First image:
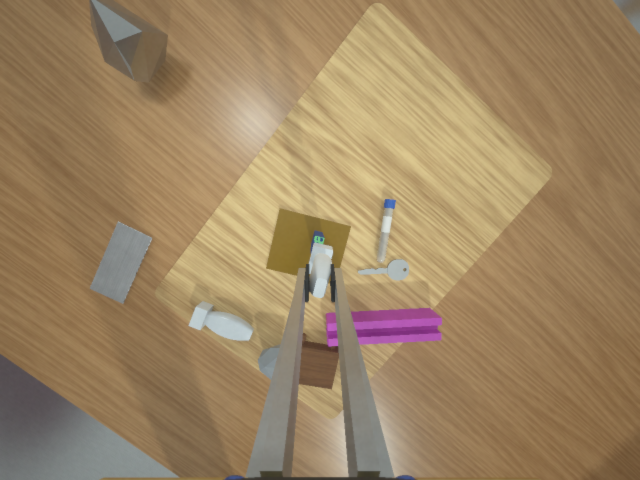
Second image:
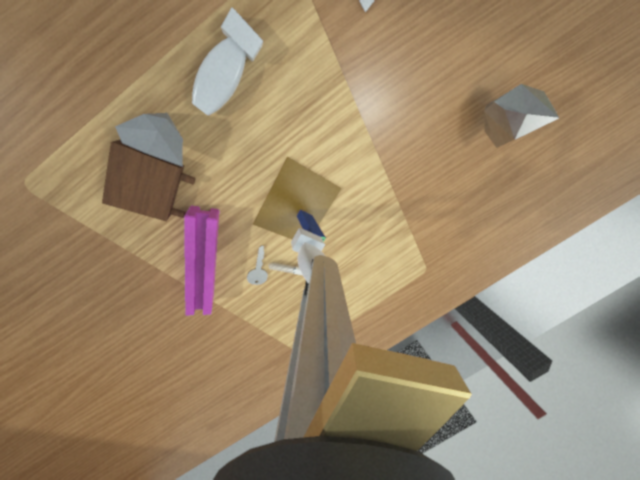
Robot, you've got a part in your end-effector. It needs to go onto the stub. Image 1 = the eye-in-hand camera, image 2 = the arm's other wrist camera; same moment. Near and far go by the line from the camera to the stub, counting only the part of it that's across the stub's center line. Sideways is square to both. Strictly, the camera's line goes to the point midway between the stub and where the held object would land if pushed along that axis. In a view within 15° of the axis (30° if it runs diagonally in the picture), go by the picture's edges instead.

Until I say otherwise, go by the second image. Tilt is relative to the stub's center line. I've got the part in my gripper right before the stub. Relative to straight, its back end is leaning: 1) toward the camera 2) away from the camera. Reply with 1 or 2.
1
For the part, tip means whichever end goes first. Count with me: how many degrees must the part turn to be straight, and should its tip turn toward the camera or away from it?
4 degrees, toward the camera.
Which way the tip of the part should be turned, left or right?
It should be turned to the left.
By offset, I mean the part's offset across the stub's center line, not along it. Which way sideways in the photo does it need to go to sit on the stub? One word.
right
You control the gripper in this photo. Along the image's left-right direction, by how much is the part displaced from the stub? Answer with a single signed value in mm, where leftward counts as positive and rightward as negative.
+9 mm
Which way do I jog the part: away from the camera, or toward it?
away
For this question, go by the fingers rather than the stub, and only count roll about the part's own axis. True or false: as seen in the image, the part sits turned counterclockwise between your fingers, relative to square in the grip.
False
